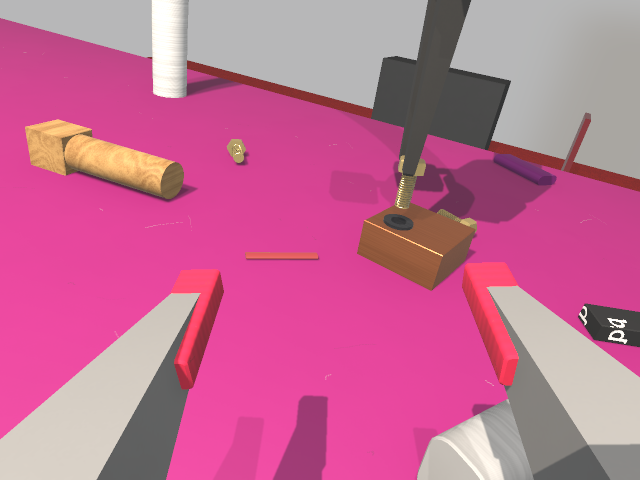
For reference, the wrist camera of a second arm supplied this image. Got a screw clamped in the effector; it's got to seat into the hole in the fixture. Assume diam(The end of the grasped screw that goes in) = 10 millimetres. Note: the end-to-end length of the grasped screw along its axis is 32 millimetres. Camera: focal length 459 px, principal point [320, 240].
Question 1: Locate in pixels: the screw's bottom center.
[401, 205]
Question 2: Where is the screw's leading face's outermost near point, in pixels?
[401, 208]
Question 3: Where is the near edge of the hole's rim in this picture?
[397, 224]
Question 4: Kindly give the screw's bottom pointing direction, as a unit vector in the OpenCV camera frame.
[-0.14, 0.87, 0.48]
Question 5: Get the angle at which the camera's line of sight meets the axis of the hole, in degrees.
66°
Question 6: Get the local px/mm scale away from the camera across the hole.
0.6
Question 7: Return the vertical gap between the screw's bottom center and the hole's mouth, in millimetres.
10.7 mm
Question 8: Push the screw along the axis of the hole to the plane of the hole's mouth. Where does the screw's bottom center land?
[398, 220]
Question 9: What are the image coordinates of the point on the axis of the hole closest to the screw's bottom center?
[402, 206]
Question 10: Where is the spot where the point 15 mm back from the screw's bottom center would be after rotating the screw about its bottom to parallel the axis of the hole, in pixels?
[407, 184]
